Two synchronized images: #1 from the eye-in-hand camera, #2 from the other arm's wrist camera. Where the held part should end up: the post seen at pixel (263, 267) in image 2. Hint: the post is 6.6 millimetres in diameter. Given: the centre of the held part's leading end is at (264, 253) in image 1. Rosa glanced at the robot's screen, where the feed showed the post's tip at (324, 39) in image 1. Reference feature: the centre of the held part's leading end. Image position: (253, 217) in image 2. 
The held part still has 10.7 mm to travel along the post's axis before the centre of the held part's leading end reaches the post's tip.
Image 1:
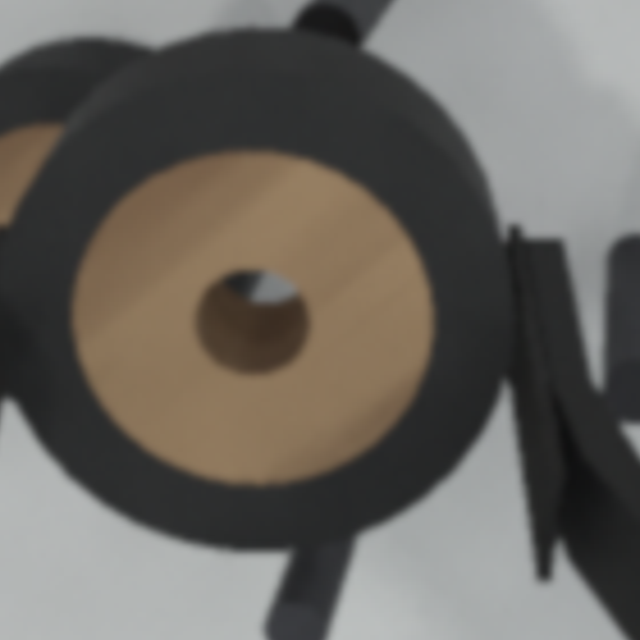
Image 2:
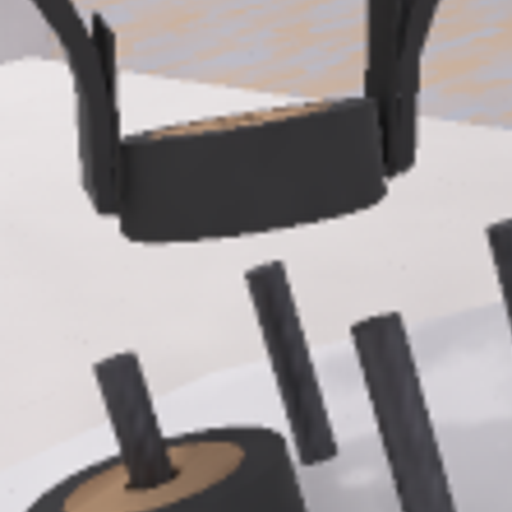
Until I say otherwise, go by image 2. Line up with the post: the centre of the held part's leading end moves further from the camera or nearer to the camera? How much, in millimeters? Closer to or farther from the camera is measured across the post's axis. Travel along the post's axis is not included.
further, 16.7 mm

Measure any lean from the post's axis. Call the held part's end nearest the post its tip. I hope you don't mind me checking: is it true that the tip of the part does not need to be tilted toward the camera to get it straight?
Yes

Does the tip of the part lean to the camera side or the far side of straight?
It leans to the camera side, by 2°.

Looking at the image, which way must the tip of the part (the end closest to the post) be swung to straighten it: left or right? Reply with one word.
right

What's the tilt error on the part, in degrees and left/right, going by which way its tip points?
8° left

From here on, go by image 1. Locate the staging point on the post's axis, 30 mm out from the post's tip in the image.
(249, 136)

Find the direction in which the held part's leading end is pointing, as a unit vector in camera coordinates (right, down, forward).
[0.04, -0.29, 0.96]

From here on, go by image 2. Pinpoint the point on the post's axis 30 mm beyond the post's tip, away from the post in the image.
(209, 88)

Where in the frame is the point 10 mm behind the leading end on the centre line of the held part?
(244, 151)

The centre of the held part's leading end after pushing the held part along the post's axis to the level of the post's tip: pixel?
(273, 285)

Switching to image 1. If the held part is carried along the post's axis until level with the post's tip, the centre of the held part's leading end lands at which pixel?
(289, 212)
